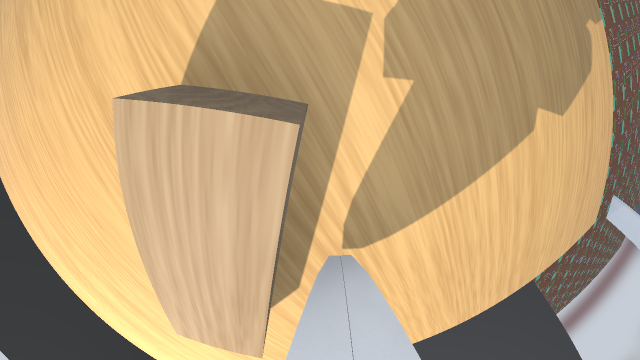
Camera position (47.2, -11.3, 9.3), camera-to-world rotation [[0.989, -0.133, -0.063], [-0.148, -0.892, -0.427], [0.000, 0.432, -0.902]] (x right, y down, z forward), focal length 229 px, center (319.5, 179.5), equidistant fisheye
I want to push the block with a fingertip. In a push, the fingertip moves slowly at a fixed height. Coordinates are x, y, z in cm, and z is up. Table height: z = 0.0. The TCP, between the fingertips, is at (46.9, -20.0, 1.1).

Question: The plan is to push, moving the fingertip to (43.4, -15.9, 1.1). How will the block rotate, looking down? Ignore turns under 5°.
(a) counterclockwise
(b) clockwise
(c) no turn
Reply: a

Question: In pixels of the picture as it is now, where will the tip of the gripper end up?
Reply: (249, 205)

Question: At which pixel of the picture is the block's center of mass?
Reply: (216, 254)

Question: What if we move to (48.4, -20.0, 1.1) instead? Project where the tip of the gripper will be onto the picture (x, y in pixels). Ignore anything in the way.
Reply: (368, 260)

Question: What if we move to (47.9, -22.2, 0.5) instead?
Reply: (359, 278)
